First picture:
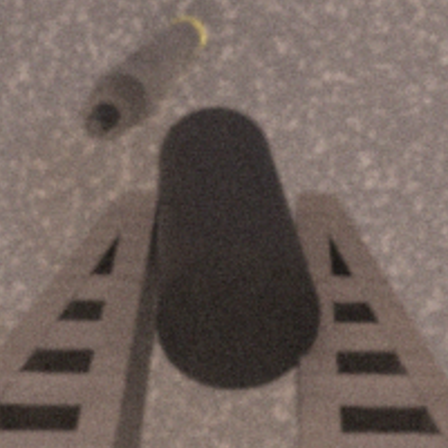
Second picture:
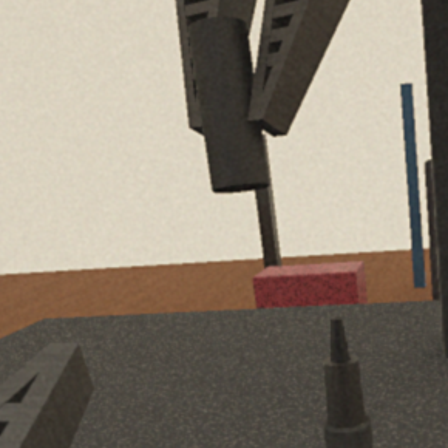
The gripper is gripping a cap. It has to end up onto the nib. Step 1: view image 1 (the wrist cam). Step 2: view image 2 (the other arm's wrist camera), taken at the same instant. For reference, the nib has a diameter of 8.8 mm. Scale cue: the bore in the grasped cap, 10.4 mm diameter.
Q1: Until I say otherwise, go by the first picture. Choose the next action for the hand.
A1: Tilt the cap's rear end 7° left and 7° up in the image, pivoting on its leading end. Move the cap 20.0 mm left and 2.5 mm down in the image. Then guide it straight on.
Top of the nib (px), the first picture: x=93, y=128
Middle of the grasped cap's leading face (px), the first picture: x=214, y=159
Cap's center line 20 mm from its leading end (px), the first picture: x=226, y=236
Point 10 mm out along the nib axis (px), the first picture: x=78, y=143
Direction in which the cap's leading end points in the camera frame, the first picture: [-0.12, -0.33, 0.93]
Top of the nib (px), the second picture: x=336, y=318
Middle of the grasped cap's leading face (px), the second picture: x=241, y=189
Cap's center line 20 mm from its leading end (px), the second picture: x=228, y=97
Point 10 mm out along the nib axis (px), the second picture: x=331, y=274
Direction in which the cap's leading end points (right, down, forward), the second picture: [0.13, 0.99, 0.07]
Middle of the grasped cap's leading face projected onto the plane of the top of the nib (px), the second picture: x=258, y=316
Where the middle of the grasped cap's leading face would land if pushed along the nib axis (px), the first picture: x=229, y=112

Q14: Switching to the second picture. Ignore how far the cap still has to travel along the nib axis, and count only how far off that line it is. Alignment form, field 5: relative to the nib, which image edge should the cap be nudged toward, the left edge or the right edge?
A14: Right edge
